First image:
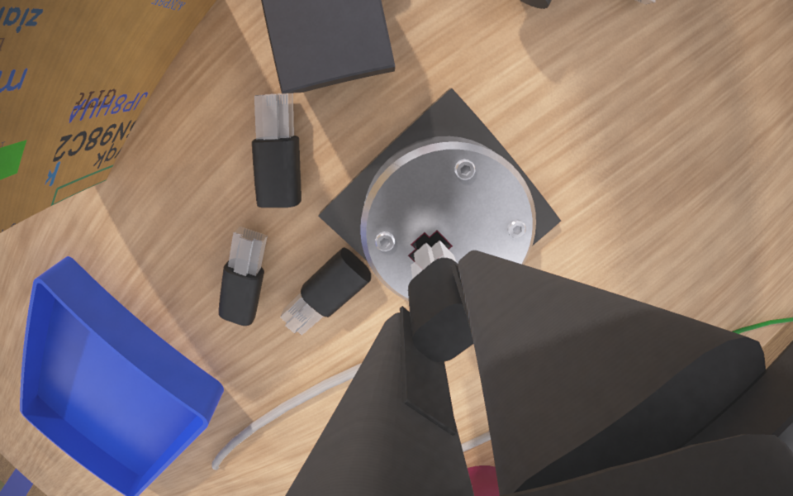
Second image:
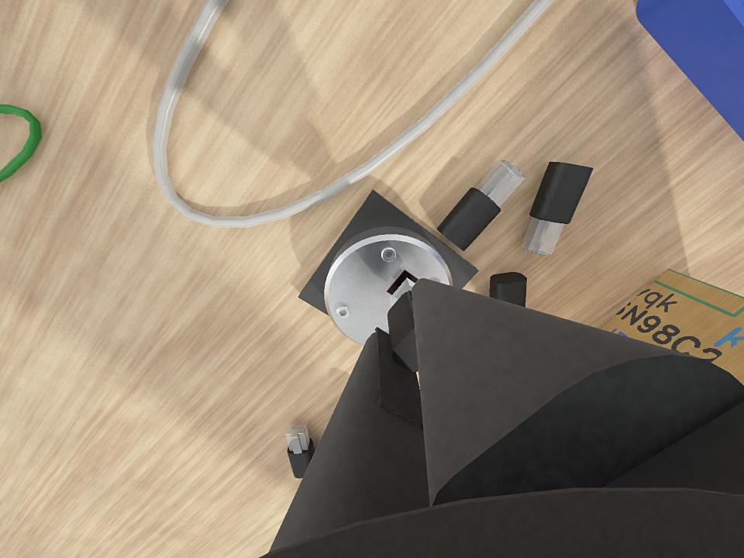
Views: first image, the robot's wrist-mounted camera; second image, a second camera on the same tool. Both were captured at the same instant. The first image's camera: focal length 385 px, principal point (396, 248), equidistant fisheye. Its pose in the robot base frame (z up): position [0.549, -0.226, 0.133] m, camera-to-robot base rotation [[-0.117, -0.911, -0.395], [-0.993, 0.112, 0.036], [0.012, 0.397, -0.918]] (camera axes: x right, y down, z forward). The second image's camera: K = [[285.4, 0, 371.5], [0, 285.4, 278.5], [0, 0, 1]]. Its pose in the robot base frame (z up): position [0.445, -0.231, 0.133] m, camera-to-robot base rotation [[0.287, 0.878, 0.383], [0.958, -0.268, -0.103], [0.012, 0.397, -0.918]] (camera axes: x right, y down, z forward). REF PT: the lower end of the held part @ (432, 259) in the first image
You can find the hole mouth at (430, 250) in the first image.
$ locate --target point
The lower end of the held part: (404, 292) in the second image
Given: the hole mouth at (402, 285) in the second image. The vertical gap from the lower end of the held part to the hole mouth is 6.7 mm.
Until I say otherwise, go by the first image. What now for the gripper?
It's lined up and straight, so slide it straight in.

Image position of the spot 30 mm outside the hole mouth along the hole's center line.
(441, 299)

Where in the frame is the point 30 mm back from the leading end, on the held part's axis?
(444, 314)

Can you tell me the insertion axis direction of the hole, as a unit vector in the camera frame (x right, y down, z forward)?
[-0.01, -0.40, 0.92]

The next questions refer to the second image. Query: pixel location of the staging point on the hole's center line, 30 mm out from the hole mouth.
(412, 322)

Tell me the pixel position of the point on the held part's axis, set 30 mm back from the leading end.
(414, 333)

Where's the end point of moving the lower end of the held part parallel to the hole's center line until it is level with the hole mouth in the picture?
(402, 285)

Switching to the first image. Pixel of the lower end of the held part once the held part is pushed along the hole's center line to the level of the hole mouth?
(430, 250)

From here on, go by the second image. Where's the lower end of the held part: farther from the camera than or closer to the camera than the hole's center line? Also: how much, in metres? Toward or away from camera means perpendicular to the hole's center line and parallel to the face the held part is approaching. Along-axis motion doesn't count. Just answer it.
0.0000 m

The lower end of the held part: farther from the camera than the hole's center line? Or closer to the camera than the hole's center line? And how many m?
0.0000 m

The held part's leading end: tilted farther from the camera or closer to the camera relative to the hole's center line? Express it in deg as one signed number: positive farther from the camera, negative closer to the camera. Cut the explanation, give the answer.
0
